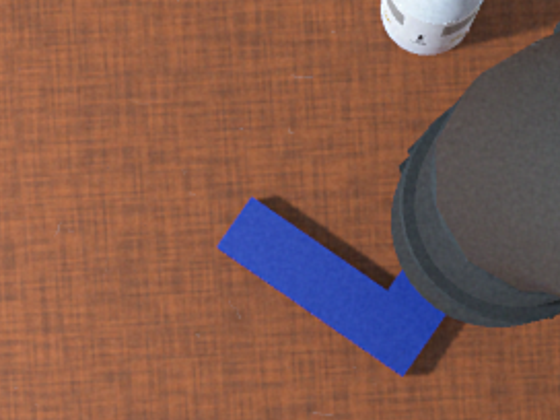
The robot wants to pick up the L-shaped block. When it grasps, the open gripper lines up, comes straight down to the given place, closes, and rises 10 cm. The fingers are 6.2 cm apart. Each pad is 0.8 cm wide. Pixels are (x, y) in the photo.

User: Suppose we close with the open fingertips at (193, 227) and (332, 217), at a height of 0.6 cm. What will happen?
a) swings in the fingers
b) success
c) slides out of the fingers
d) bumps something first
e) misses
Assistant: c
